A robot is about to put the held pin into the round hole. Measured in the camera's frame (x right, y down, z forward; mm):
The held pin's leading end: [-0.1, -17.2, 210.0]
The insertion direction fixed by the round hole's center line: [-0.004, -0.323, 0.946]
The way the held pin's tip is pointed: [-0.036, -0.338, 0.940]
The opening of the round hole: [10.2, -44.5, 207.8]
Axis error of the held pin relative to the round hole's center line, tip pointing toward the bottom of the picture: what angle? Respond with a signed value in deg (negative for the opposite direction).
-1
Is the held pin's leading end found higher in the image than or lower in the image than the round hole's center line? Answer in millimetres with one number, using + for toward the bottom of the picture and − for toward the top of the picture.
26.6
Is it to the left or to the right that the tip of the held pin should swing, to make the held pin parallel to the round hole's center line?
Right
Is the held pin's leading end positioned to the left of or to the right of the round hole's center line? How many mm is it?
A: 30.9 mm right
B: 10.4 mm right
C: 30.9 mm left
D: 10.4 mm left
D
